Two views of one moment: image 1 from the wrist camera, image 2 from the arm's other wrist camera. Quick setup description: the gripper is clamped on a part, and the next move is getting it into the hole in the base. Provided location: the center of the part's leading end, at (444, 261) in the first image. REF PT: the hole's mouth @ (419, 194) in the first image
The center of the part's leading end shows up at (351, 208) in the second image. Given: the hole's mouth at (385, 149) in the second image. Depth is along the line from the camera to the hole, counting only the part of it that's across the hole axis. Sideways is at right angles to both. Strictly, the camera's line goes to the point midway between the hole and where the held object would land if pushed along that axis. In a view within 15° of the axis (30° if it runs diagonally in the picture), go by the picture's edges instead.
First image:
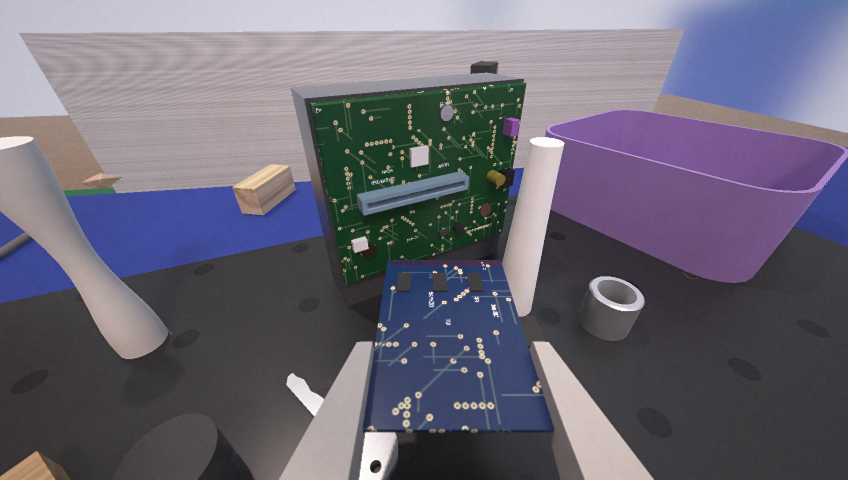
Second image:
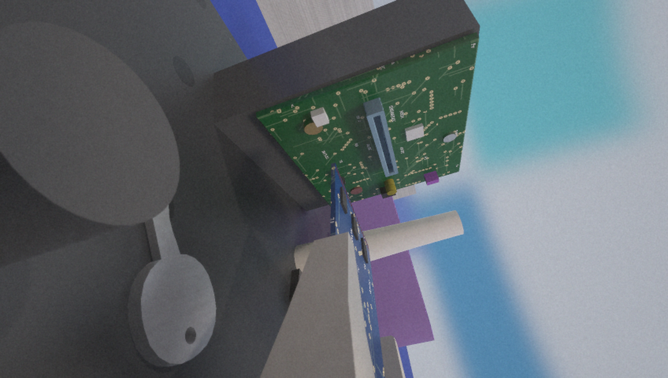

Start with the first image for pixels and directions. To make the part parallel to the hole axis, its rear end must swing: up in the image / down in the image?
up
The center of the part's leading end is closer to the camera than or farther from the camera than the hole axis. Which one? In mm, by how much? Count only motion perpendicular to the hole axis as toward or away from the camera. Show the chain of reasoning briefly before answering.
The first image: leading end at (444, 261), hole at (419, 194)
The second image: leading end at (351, 208), hole at (385, 149)
Let g be the gap along the axis, d the offset away from the first image's camera, and s the offset downward in the first image
s ≈ 14.4 mm
In the first image it looks 26.6 mm out along the axis: 0.6 g + 0.8 d - 0.07 s = 26.6
In the second image it looks 20.2 mm out along the axis: 0.85 g + 0.33 d - 0.42 s = 20.2
Solving: g = 24.7 mm, d = 16.0 mm
Final answer: 16.0 mm farther
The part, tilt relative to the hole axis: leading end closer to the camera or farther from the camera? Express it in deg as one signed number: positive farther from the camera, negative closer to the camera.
18
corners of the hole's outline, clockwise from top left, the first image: (367, 204), (464, 181), (464, 185), (368, 209)
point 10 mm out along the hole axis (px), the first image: (430, 203)
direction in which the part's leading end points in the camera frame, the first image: [0.00, -0.58, 0.82]
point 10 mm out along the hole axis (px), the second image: (390, 167)
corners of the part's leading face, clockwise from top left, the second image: (331, 164), (335, 163), (368, 245), (365, 246)
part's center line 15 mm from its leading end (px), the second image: (353, 232)
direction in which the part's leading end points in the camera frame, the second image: [0.00, -0.58, 0.82]
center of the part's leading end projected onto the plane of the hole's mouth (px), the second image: (341, 161)
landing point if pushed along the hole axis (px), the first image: (417, 234)
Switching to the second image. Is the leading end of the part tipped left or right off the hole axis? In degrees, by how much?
3 degrees right
